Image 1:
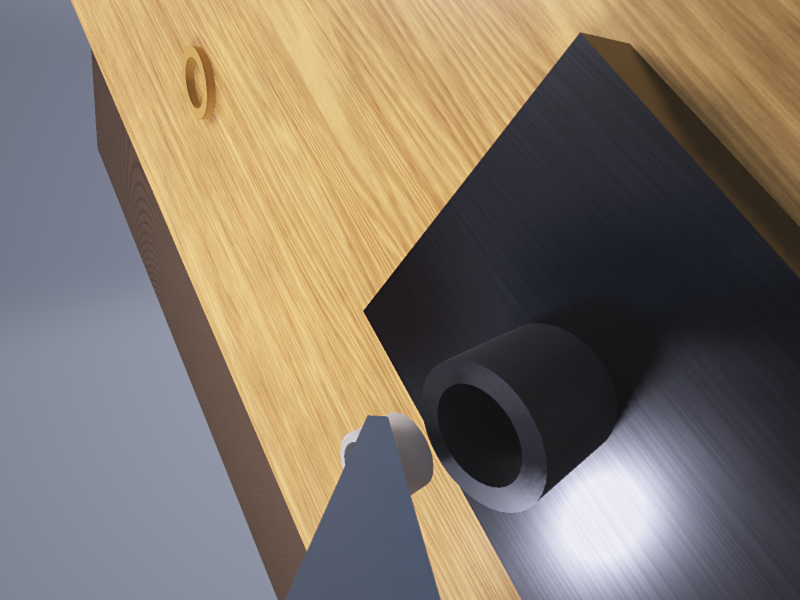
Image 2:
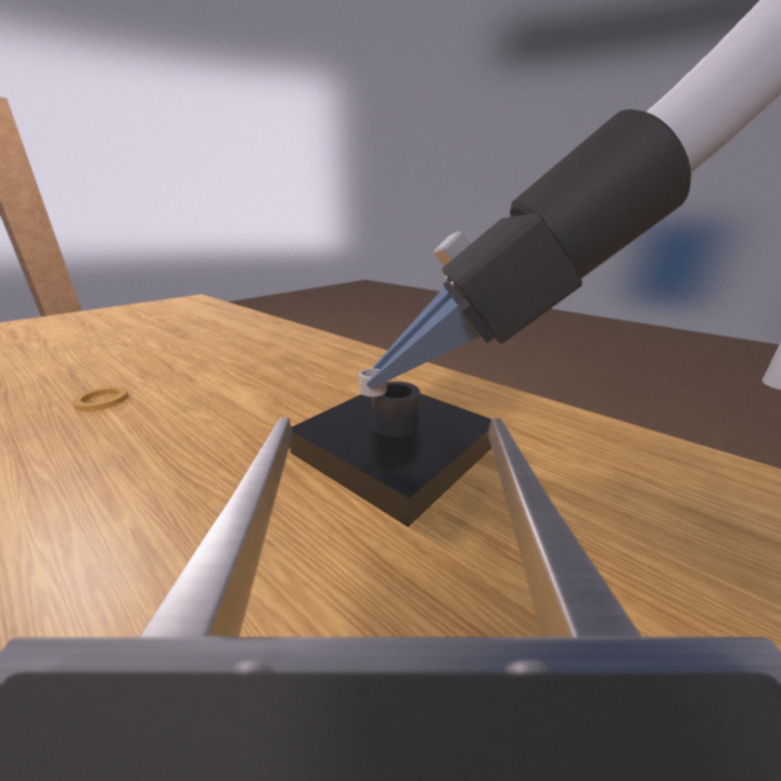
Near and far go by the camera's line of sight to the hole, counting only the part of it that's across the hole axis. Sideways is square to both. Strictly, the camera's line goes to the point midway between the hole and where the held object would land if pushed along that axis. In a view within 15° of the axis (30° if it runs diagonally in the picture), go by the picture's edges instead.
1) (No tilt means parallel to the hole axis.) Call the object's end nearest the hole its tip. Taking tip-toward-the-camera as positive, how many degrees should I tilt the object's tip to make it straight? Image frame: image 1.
3 degrees
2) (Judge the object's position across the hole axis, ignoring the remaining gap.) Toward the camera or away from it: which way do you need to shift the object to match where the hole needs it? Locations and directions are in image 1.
Toward
